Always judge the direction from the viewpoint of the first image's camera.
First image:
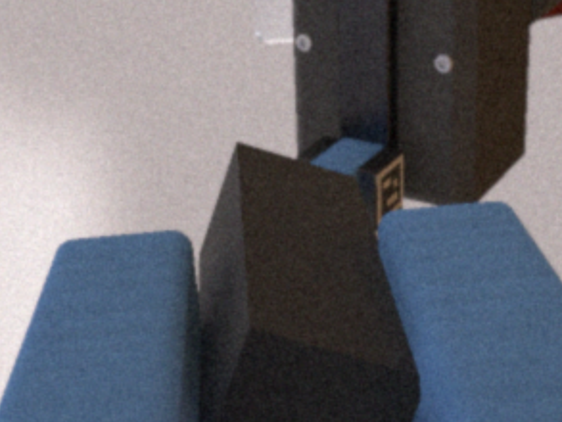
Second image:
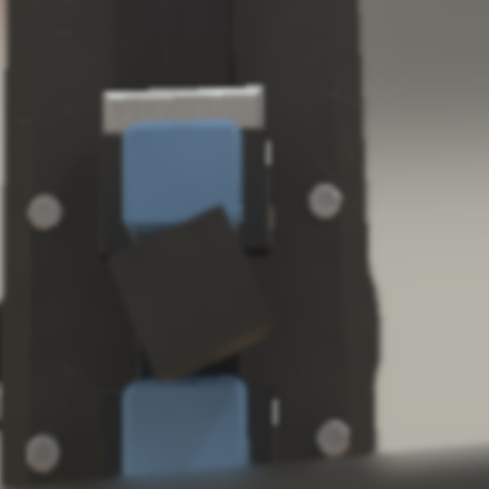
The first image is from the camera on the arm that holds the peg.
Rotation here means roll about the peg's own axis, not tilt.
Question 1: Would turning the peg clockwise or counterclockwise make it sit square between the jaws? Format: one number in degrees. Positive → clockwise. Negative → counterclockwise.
-23

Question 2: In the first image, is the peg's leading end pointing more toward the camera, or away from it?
away

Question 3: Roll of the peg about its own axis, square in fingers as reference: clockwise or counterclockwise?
clockwise

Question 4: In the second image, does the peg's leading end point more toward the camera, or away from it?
toward
